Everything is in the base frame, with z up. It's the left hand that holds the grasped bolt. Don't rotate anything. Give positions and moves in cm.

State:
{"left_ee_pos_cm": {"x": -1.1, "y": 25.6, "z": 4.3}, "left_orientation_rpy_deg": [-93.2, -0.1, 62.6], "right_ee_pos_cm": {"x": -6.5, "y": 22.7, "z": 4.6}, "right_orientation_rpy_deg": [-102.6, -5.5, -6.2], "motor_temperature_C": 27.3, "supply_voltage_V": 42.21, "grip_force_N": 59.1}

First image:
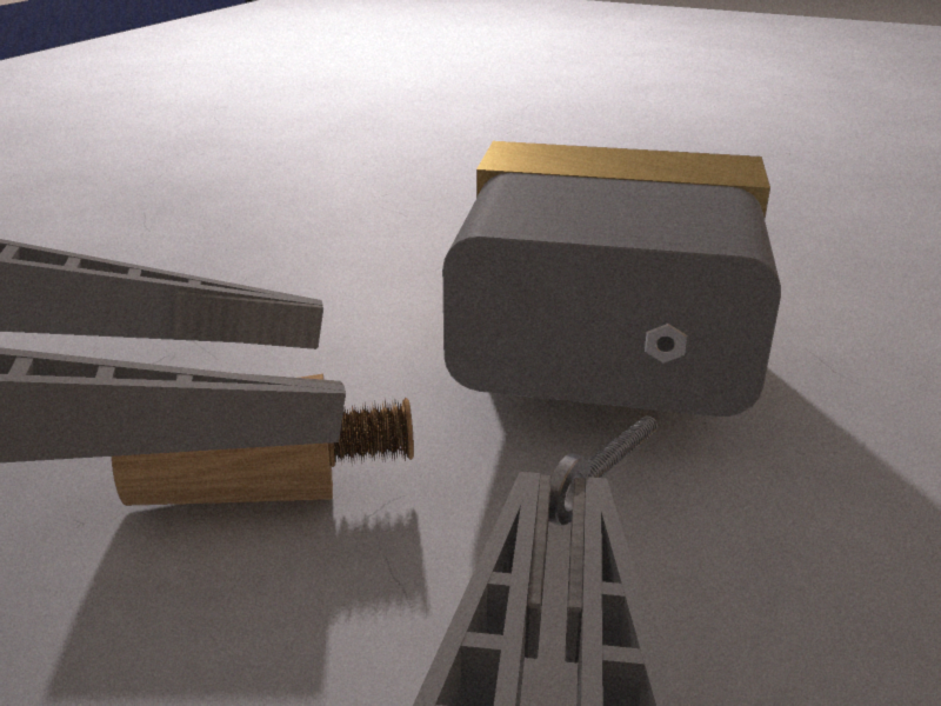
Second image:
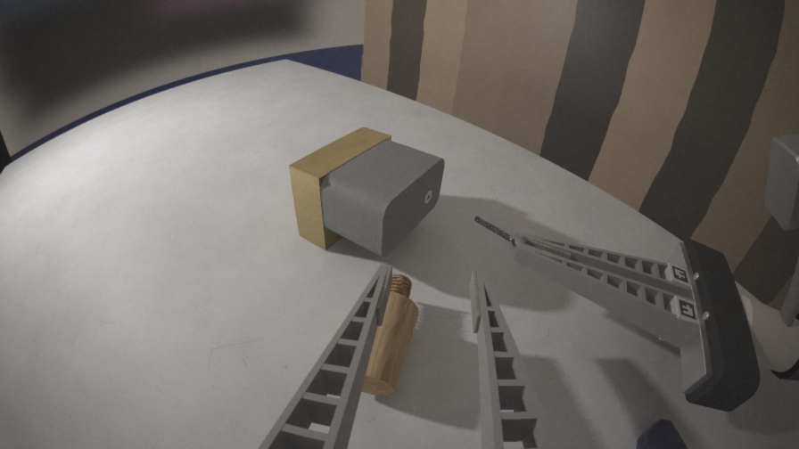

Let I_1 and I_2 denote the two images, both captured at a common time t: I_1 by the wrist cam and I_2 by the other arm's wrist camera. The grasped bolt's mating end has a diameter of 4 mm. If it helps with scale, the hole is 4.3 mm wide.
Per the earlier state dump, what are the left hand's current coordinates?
{"x": -1.1, "y": 25.6, "z": 4.3}
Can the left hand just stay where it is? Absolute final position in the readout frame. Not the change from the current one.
{"x": -1.1, "y": 25.6, "z": 4.3}
